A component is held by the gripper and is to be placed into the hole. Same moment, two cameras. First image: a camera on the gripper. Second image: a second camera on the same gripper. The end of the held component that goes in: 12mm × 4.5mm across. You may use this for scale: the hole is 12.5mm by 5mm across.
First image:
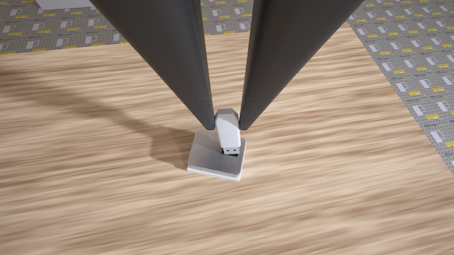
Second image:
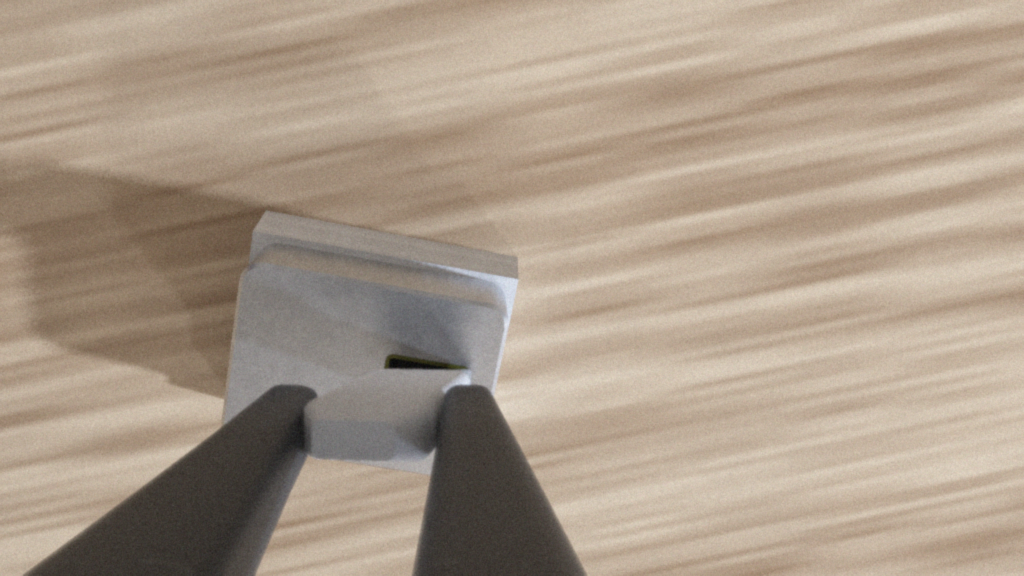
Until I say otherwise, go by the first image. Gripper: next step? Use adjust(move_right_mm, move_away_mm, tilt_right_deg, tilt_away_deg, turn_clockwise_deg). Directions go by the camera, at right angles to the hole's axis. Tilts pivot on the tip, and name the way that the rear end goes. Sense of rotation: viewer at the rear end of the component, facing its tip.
adjust(-1.4, 0.0, 11, -13, 11)
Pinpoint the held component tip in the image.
(231, 151)
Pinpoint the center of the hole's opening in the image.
(230, 151)
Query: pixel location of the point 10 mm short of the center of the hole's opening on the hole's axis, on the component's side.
(230, 148)
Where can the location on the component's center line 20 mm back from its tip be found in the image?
(229, 137)
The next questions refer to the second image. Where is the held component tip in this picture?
(434, 382)
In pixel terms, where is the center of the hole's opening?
(425, 378)
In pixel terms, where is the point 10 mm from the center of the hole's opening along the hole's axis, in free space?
(422, 402)
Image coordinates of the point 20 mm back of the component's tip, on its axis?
(408, 401)
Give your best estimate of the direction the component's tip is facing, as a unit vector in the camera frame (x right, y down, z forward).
[0.10, -0.03, 0.99]
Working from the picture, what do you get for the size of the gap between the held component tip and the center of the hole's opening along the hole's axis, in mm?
1.4
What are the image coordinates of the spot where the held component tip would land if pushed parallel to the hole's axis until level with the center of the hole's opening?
(434, 379)
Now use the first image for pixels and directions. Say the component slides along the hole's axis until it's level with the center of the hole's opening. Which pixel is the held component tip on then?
(231, 152)
